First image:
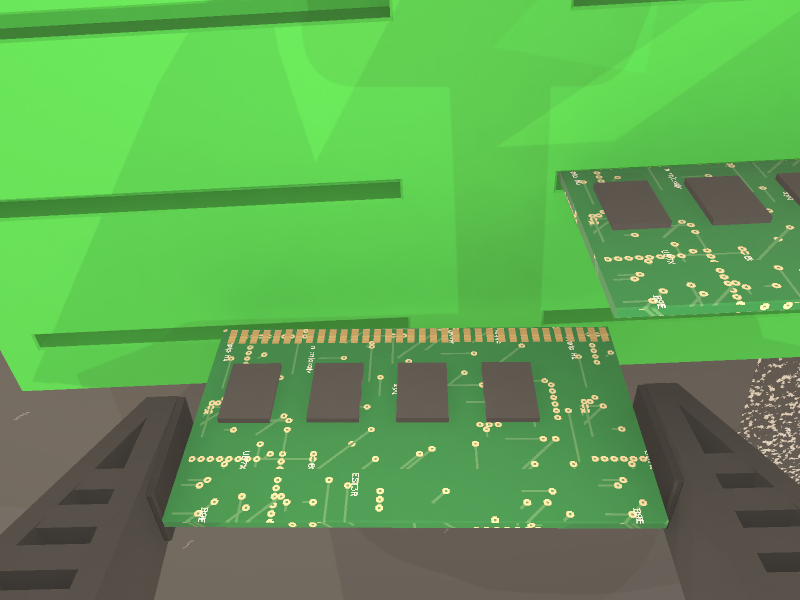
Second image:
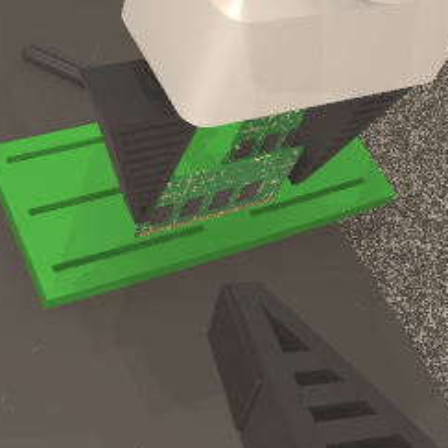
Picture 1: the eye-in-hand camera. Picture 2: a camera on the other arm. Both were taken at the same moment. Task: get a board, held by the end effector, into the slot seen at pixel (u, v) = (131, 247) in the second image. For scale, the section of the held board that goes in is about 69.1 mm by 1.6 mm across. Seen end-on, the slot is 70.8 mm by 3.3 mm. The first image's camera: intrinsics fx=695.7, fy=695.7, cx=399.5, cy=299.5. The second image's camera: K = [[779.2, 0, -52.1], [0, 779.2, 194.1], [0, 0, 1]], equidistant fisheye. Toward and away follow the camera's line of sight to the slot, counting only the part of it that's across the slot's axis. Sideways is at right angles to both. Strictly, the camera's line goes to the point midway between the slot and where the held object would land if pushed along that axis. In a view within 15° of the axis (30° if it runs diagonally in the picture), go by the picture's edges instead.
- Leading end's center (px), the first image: [414, 330]
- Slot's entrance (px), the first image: [221, 333]
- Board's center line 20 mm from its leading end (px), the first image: [413, 414]
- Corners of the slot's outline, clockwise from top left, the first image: [33, 335], [408, 318], [408, 331], [39, 348]
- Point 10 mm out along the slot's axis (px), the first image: [210, 370]
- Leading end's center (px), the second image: [206, 217]
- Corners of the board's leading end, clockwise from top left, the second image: [136, 234], [268, 199], [269, 201], [138, 237]
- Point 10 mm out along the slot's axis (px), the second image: [137, 234]
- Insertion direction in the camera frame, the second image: [-0.02, 0.58, 0.82]
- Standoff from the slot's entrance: 4.0 mm
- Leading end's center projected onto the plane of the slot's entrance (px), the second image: [203, 222]
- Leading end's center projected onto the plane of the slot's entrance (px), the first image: [413, 316]

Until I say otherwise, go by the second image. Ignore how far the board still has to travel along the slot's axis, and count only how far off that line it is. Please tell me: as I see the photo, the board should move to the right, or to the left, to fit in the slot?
To the left

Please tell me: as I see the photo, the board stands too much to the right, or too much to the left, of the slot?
Too much to the right

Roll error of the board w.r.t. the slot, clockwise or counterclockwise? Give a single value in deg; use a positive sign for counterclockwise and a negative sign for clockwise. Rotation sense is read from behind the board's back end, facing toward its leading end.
-1

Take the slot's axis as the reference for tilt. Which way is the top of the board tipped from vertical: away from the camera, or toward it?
toward

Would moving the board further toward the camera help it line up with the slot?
Yes

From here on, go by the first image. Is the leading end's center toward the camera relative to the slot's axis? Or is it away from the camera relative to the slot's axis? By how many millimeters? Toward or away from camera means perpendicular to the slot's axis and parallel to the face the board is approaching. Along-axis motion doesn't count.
10.2 mm toward

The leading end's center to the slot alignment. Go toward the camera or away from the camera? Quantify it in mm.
10.2 mm away
